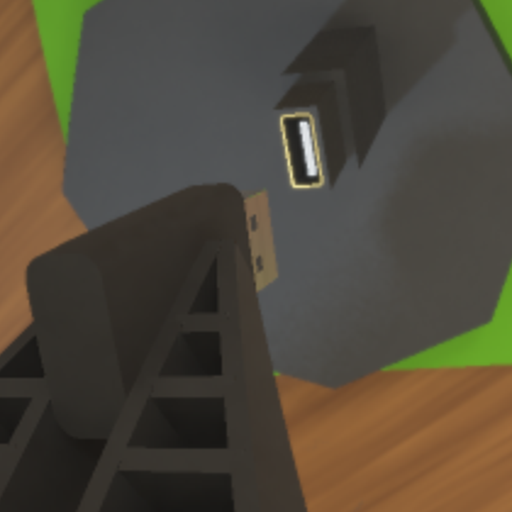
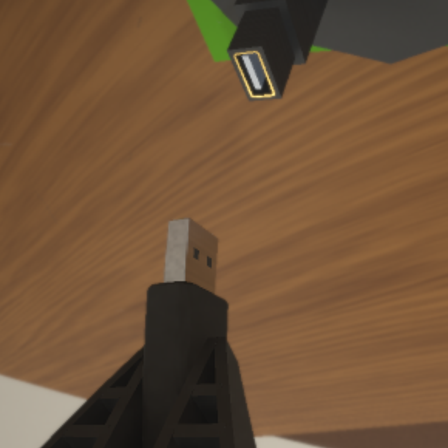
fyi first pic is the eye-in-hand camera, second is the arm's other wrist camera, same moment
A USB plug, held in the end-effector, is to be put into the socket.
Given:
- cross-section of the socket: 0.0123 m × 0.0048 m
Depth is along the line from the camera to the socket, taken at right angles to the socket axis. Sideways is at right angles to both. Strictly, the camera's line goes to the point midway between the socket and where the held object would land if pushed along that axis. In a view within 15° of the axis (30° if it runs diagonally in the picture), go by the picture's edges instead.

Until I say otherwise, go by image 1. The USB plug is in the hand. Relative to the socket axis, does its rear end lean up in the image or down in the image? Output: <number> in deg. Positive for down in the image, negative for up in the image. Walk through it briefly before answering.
Tip at (257, 234)
30 mm back along its center line: (151, 300)
If it were straight, that would be at (184, 362)
The difference has a component of 59.9 px up in the image
At about 8.31 px/mm, that's 59.9 / 8.31 = 7.2 mm
Its rear end leans asin(7.2 / 30) = 14° that way, so its tip points down in the image
Final answer: -14

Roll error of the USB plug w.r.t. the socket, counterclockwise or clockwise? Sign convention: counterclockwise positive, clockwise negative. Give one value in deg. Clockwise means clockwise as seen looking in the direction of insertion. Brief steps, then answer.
Across its tip, its midline runs from (251, 189) to (263, 278)
Matched to the socket, that would run from (252, 189) to (263, 278)
So it's rolled about 1° counterclockwise
Final answer: 1

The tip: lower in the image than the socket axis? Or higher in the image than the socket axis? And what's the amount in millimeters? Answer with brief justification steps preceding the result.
Tip at (257, 234), socket at (301, 150)
Gap along the axis ≈ 36.3 mm
Pushed straight in, it lands at (319, 133)
Its miss has a component of 16.2 px up in the image
Scale that way ≈ 5.68 px/mm
Offset = 16.2 / 5.68 = 2.9 mm
Final answer: higher, 2.9 mm

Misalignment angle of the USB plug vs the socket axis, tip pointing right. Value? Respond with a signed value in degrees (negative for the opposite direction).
4

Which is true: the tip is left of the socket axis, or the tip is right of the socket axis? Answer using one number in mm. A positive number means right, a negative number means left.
3.5
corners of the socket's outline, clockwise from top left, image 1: (282, 117), (309, 114), (321, 183), (294, 185)
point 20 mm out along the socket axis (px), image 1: (269, 202)
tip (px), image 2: (194, 229)
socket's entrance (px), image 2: (254, 75)
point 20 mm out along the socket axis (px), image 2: (228, 148)
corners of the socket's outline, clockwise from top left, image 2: (235, 54), (257, 52), (273, 94), (252, 96)
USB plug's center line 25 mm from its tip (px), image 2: (186, 367)
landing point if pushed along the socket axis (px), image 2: (243, 85)
